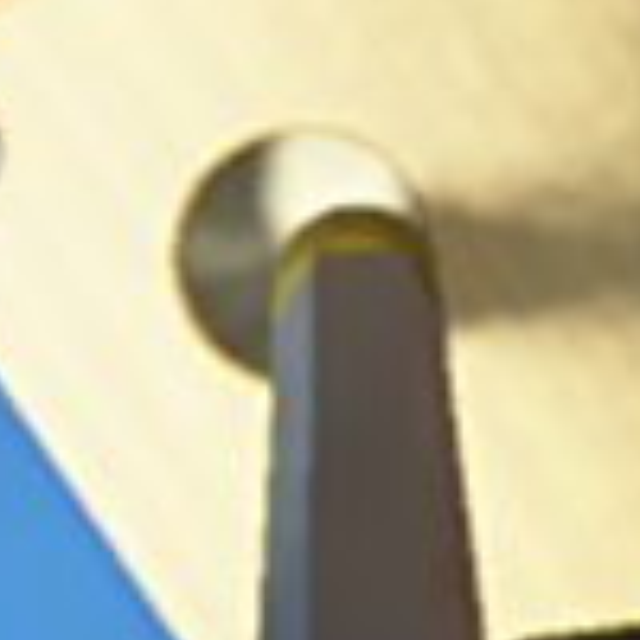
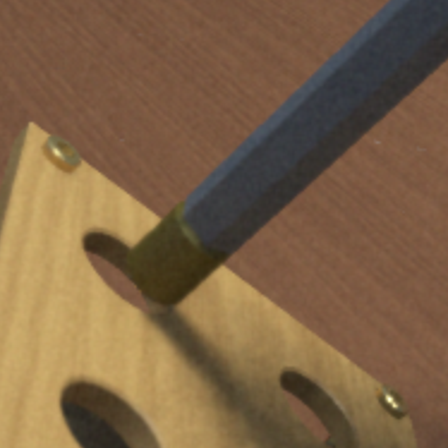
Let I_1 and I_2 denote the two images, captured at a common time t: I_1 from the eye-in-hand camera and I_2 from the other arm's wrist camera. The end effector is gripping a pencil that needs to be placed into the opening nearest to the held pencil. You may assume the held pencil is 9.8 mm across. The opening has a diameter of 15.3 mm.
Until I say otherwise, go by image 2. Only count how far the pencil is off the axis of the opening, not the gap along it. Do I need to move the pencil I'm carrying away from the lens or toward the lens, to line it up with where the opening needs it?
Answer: I need to move it away from the lens.

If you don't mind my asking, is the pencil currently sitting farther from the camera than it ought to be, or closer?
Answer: closer

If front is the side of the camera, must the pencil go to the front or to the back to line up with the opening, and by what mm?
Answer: To the back, 2 mm.

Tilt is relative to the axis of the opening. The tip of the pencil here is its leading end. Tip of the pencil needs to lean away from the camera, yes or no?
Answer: No

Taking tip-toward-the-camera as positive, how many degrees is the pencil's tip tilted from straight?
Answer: -7 degrees

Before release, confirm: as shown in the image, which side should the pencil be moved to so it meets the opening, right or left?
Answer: Left

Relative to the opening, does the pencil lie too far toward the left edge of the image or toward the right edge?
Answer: It lies too far toward the right edge.

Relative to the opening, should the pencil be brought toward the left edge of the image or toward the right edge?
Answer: It should be brought toward the left edge.
